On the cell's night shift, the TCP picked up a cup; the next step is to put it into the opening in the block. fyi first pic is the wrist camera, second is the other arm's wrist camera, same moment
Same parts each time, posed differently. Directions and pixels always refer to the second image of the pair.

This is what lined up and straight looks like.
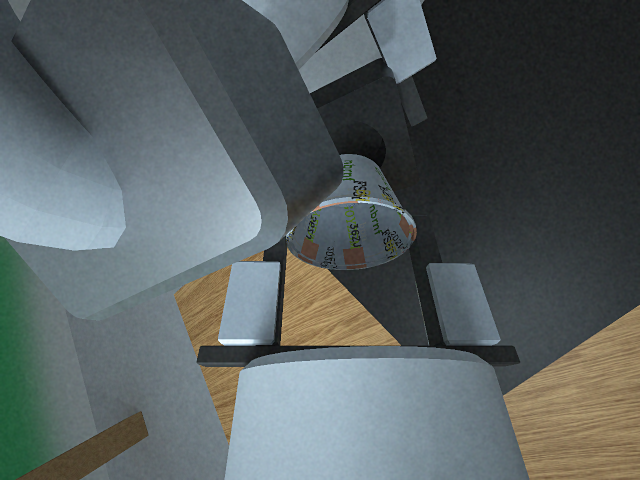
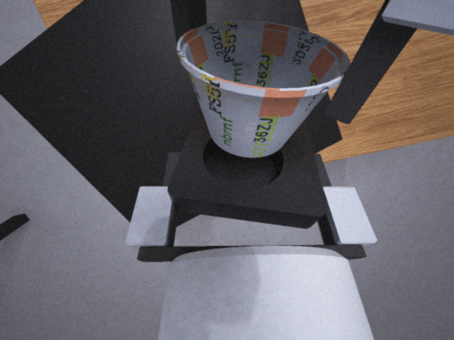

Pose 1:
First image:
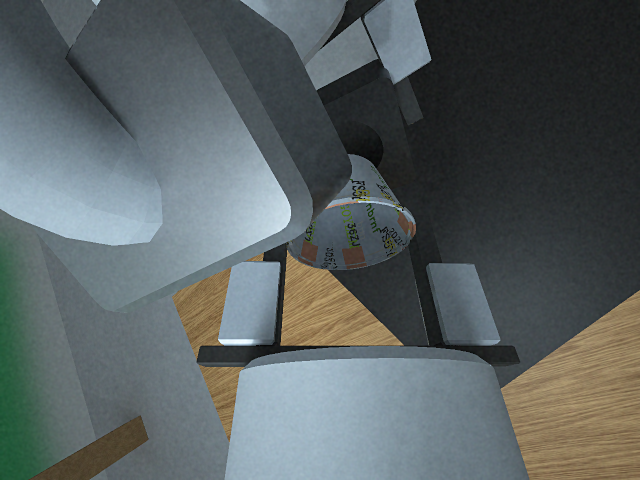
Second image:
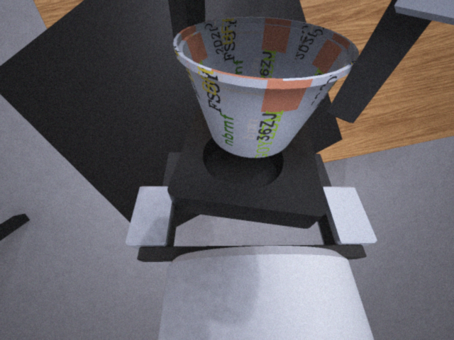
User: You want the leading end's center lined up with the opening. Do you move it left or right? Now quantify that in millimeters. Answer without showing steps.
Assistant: Left, 1.3 mm
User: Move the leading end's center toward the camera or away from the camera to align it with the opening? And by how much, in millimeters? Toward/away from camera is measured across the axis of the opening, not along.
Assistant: Away, 2.7 mm

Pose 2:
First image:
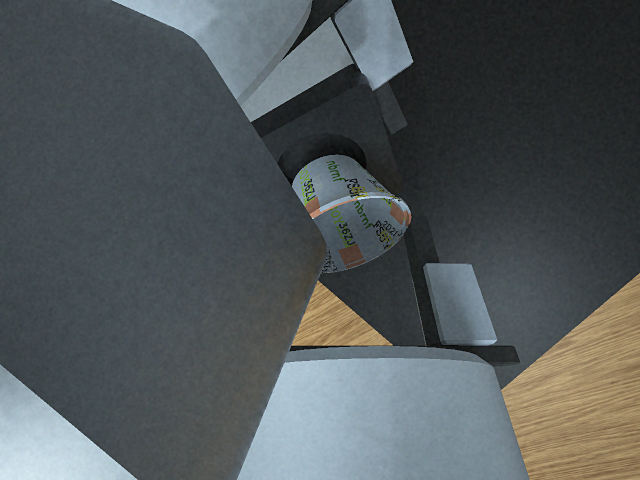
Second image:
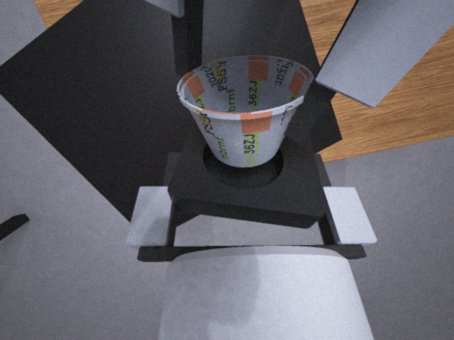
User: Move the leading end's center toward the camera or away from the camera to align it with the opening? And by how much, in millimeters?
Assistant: Toward, 5.0 mm

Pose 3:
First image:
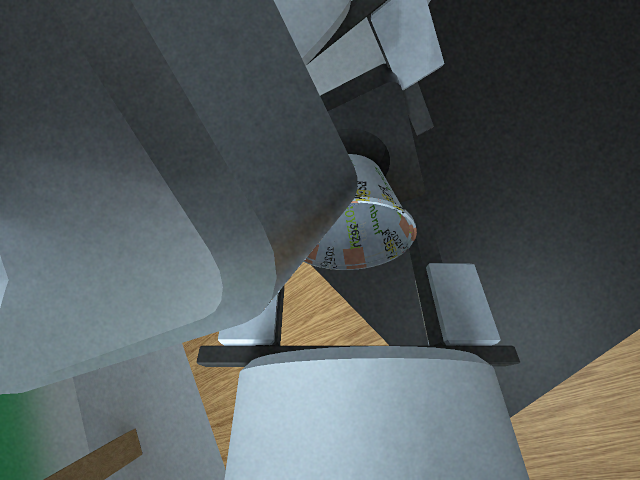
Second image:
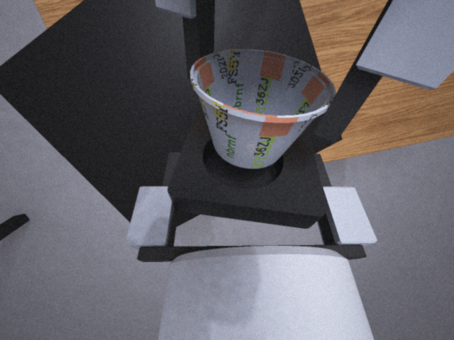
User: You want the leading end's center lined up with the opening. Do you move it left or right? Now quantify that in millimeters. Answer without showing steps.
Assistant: Left, 1.3 mm
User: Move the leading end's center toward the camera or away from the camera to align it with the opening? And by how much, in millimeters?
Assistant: Toward, 2.7 mm

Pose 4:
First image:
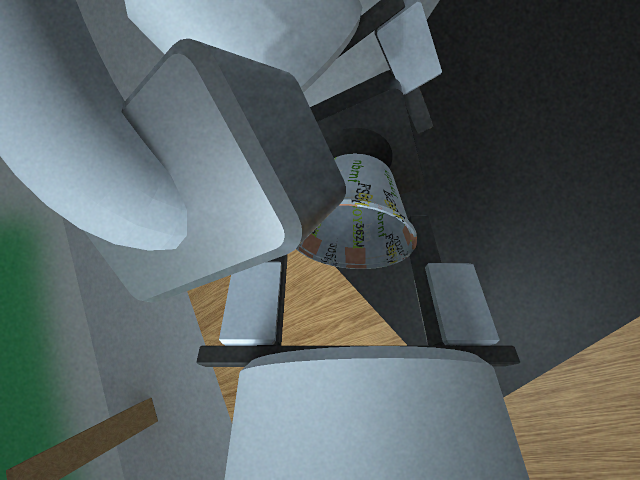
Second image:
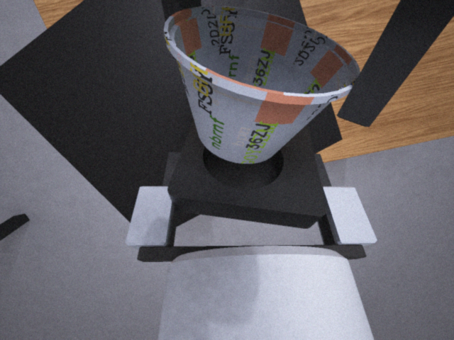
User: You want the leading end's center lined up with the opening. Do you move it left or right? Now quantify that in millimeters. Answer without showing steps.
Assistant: Right, 3.7 mm
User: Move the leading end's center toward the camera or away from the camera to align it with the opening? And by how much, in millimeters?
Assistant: Away, 7.6 mm

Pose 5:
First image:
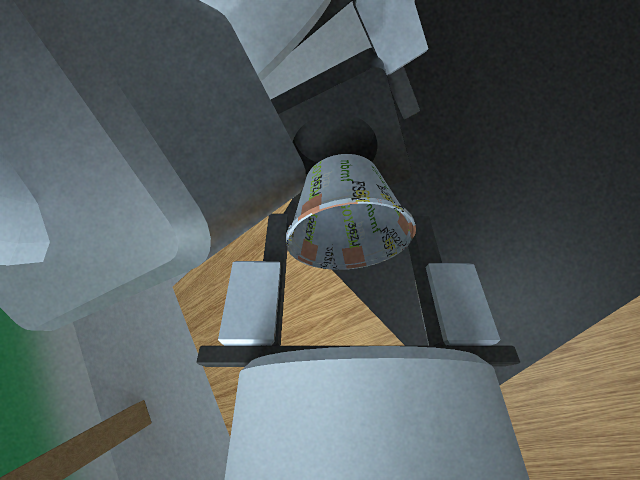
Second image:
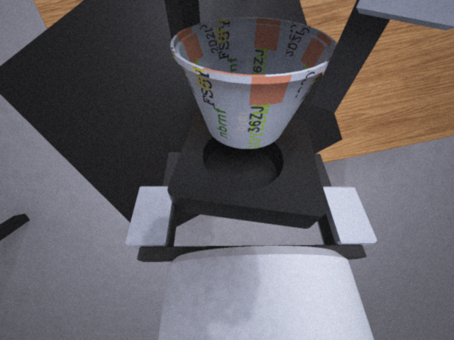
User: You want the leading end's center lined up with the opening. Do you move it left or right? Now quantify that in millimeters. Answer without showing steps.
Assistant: Right, 1.9 mm
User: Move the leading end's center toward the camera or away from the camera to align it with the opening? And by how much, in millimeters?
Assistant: Toward, 4.2 mm
